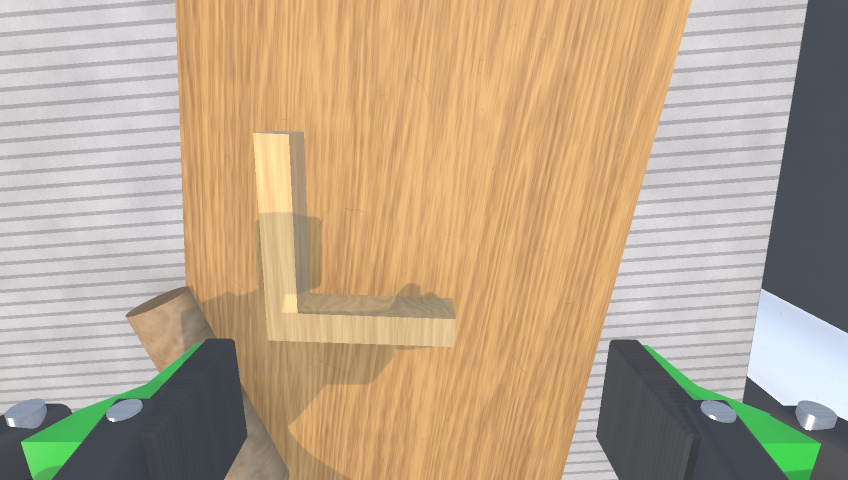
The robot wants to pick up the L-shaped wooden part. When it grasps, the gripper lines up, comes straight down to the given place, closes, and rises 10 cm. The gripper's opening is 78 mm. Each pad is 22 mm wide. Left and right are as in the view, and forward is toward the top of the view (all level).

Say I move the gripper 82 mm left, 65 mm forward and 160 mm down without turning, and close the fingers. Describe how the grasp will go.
The fingers miss it, and close on air.

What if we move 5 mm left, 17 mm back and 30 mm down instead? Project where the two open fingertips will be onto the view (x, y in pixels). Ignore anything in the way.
(274, 374) and (537, 375)
